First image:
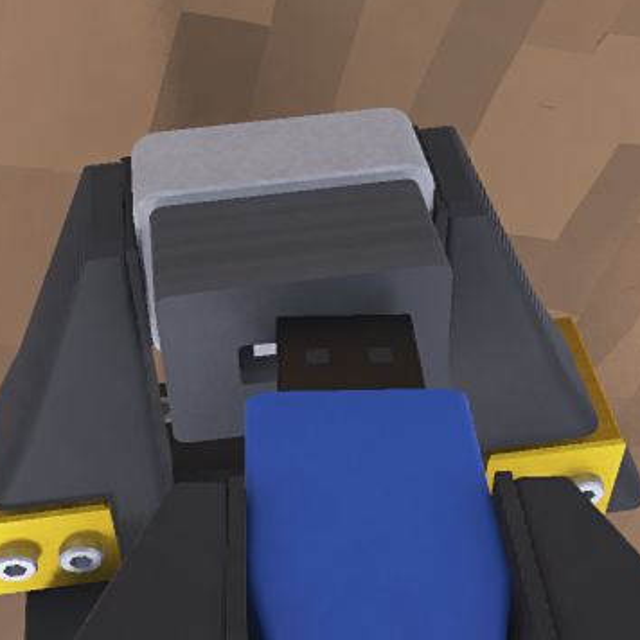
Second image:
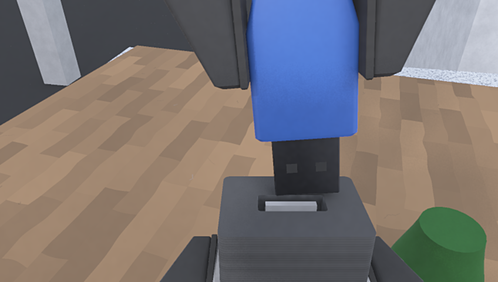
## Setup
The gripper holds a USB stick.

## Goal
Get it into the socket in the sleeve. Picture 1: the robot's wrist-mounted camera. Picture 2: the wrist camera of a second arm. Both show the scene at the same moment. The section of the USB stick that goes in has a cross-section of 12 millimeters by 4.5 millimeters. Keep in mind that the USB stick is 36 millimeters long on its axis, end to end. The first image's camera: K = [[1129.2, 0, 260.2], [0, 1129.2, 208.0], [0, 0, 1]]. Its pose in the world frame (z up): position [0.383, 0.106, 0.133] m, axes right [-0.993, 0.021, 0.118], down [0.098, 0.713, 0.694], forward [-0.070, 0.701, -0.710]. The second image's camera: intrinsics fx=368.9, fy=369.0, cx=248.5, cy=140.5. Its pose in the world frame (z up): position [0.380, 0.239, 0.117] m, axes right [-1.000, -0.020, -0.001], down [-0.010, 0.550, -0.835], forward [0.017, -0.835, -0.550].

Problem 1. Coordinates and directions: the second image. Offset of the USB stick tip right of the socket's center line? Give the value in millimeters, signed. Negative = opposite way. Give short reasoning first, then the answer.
Tip at (306, 188), socket at (291, 202)
Gap along the axis ≈ 0.8 mm
Pushed straight in, it lands at (306, 192)
Its miss has a component of 13.7 px right
Scale that way ≈ 5.33 px/mm
Offset = 13.7 / 5.33 = 2.6 mm
Answer: 2.6

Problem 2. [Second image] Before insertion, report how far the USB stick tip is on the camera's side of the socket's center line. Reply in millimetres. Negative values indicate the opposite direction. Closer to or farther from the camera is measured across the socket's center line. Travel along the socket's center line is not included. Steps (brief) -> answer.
The second image: tip at (306, 188), socket at (291, 202)
The first image: tip at (342, 333), socket at (307, 358)
Let g be the gap along the axis, d the offset away from the second image's camera, and s the offset to the right in the second image
s ≈ 2.6 mm
In the second image it looks 2.9 mm out along the axis: 0.82 g + 0.58 d - 0.01 s = 2.9
In the first image it looks -1.5 mm out along the axis: 0.71 g - 0.68 d + 0.19 s = -1.5
Solving: g = 0.9 mm, d = 3.8 mm
Answer: -3.8

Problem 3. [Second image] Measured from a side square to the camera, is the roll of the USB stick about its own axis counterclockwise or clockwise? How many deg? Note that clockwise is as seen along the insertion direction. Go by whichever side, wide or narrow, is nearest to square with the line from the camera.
counterclockwise, 4°

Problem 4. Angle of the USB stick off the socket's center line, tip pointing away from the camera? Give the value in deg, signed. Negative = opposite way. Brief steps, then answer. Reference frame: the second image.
If it were straight, the USB stick would be seen about 57° from end-on
It's seen about 60° from end-on
Its rear end leans 60 - 57 = 3° away from the camera, so its tip points towards the camera
Answer: -3

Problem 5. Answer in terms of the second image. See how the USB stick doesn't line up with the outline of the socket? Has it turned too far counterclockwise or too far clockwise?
clockwise

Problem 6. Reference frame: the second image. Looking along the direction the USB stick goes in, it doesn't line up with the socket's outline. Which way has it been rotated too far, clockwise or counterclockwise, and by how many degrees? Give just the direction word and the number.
clockwise 3
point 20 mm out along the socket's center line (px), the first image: (345, 539)
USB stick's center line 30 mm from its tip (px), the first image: (377, 618)
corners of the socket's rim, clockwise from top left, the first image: (237, 346), (375, 329), (375, 369), (241, 385)
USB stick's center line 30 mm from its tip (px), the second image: (300, 27)
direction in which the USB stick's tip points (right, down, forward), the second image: [0.09, 0.92, 0.37]
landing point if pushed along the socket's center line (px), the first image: (341, 326)

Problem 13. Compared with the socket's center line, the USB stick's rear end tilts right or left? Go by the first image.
left

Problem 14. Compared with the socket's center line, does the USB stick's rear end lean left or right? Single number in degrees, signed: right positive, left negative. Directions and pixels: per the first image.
-5
